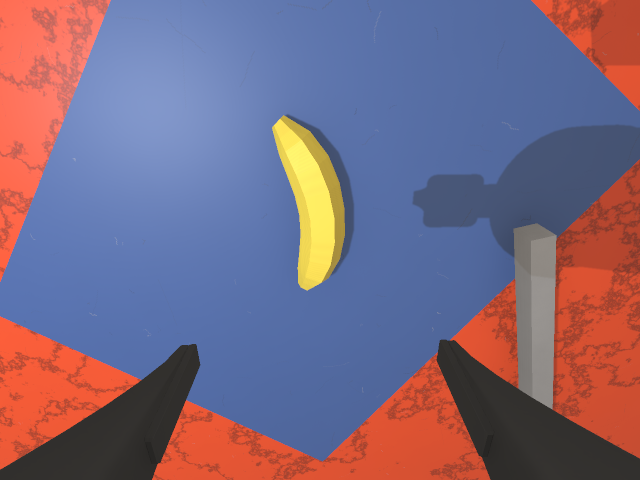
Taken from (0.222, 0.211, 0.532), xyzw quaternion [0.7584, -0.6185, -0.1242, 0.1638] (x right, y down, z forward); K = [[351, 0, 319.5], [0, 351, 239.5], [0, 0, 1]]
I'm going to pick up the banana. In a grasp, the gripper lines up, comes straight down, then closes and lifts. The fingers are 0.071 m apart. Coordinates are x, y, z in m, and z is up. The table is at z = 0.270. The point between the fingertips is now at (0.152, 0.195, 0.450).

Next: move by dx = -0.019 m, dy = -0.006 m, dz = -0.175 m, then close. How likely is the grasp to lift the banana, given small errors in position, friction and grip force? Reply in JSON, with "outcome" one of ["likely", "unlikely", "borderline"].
{"outcome": "likely"}
